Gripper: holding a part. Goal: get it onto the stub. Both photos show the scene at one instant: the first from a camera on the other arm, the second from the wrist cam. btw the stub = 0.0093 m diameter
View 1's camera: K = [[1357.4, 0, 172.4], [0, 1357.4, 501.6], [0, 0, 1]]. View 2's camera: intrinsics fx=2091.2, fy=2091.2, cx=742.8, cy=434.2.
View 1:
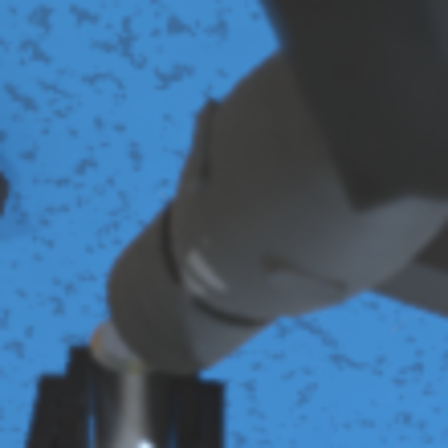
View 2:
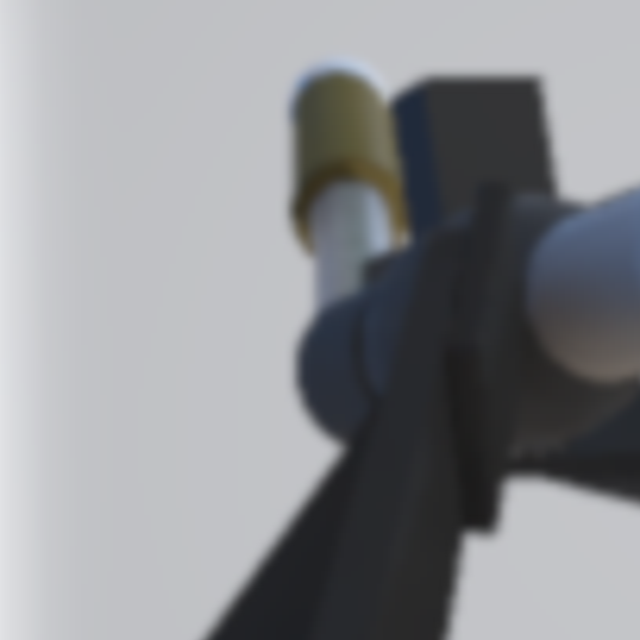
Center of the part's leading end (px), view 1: [173, 304]
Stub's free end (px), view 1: [135, 335]
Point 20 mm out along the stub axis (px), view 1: [135, 176]
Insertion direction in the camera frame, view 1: [-0.02, 0.64, 0.77]
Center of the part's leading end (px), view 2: [370, 373]
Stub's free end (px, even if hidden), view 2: [366, 396]
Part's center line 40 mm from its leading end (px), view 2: [575, 305]
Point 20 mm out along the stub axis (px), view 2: [373, 474]
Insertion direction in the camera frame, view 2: [-0.20, -0.35, 0.92]
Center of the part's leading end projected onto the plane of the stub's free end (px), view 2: [369, 357]
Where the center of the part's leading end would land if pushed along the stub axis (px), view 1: [172, 340]
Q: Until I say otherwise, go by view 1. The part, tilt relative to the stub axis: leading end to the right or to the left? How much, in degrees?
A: Left, 22°
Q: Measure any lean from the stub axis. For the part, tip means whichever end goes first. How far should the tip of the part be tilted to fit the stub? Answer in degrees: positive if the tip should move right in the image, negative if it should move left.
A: +22°
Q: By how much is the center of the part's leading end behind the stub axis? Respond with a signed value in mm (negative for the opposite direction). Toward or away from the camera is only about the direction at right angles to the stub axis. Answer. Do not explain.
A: -0.6
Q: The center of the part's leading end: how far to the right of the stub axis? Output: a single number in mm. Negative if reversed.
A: 3.8
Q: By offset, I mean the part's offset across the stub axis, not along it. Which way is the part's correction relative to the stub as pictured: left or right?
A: Left
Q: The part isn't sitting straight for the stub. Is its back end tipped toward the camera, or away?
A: Toward
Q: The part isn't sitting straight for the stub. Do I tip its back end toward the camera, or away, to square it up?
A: Away
